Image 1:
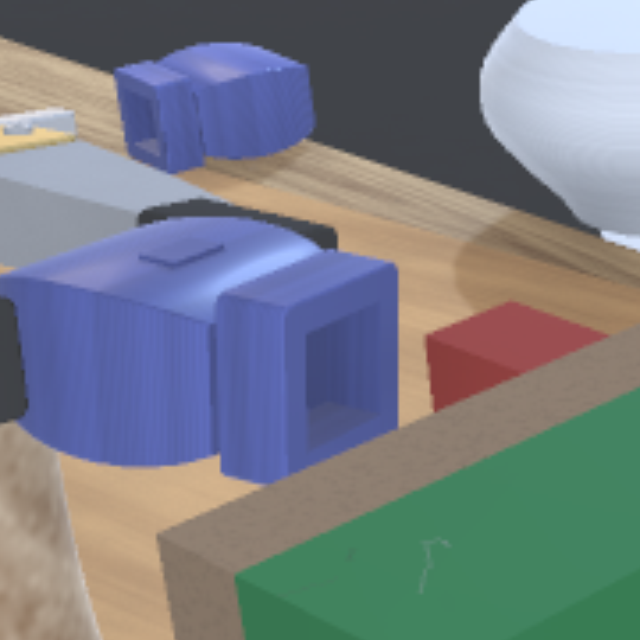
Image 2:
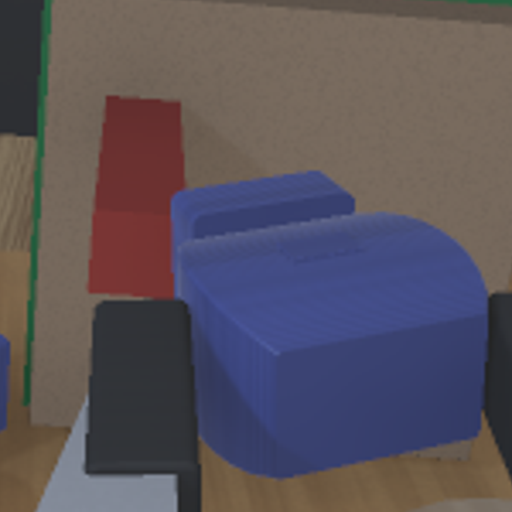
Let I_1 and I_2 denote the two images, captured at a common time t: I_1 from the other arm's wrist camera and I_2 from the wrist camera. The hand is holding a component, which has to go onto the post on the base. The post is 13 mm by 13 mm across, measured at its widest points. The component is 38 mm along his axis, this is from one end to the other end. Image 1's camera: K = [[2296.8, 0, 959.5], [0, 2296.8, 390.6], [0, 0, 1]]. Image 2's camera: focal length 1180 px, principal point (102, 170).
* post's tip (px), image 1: (473, 368)
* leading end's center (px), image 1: (344, 375)
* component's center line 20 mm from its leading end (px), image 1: (199, 341)
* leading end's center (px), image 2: (249, 254)
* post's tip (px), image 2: (136, 255)
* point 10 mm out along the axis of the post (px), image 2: (135, 289)
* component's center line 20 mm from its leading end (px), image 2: (311, 320)
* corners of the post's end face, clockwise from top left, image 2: (93, 209), (187, 216), (178, 300), (87, 292)
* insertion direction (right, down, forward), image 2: [0.04, -0.38, 0.92]
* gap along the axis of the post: 4.0 mm
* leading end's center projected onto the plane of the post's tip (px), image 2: (247, 241)
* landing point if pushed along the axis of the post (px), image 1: (366, 384)
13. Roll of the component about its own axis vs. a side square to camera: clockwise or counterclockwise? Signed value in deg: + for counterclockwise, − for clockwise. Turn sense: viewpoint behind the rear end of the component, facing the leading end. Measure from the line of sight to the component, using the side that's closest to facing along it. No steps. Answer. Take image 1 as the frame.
-25
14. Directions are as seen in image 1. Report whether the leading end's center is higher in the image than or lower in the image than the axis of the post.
lower
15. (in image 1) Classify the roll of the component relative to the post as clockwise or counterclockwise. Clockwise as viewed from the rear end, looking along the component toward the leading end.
counterclockwise
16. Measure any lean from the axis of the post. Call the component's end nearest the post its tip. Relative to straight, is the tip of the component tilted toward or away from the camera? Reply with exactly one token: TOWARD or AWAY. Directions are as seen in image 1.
AWAY
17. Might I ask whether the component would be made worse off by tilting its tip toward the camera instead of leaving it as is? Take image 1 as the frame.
No
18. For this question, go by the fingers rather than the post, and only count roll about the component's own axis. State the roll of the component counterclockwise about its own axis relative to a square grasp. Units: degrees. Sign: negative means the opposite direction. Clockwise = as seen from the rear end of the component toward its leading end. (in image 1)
+1
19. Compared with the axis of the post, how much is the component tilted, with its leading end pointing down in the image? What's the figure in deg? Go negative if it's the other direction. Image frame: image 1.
-8
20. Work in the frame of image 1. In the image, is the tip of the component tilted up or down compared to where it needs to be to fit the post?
up
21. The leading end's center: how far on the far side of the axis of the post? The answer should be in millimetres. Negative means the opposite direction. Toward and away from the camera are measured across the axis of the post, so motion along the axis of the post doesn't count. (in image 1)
-14.2
